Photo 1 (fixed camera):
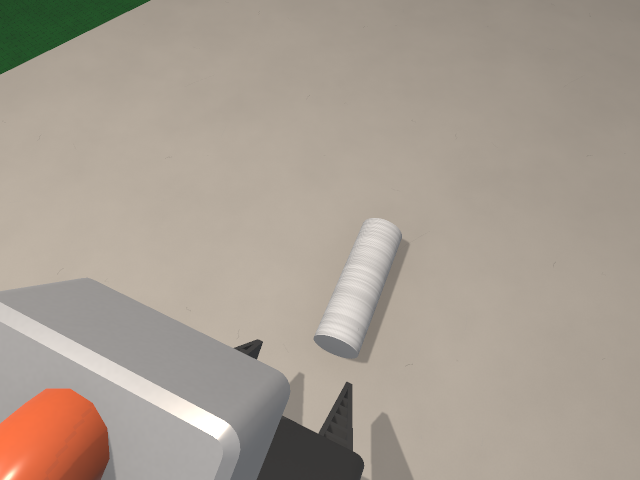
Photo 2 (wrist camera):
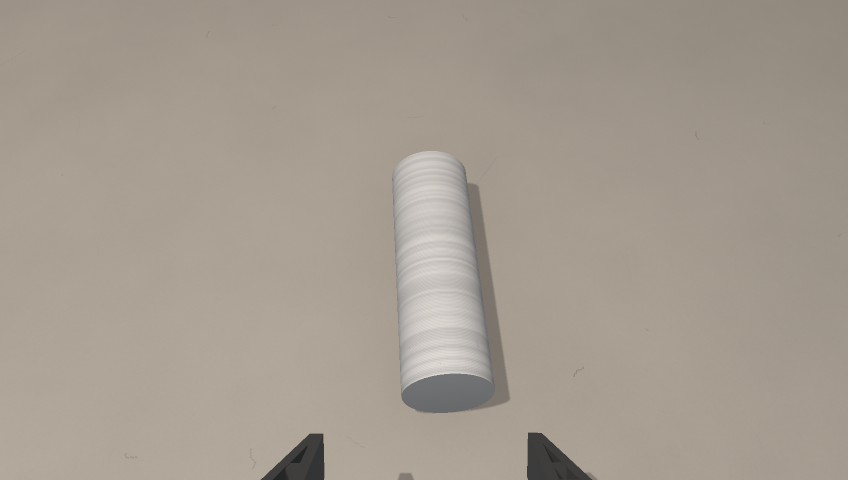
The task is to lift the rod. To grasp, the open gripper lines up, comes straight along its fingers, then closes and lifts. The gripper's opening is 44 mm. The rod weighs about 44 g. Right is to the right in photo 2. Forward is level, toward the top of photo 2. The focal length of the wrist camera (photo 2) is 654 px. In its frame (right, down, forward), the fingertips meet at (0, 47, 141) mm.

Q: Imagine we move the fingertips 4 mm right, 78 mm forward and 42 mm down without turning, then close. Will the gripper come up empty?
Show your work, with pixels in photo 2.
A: Open fingertips: (371, 267) and (500, 267)
Their height above the table: 9 mm
Way in: clear.
The fingers overlap it by 30 mm from their tips.
Width at the pads: 27 mm
Once gripped, the pads press on it head-on.
Weight: about 44 g
Center of mass: (437, 272)
The pads can hold that.
Answer: No.

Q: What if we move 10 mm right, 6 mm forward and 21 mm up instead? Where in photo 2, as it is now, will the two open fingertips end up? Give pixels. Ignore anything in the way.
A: (367, 390) and (590, 389)

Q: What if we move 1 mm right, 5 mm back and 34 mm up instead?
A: (300, 417) and (558, 416)

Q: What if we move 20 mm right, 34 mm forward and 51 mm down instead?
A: (419, 402) and (561, 402)

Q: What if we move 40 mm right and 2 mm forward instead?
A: (508, 447) and (710, 447)
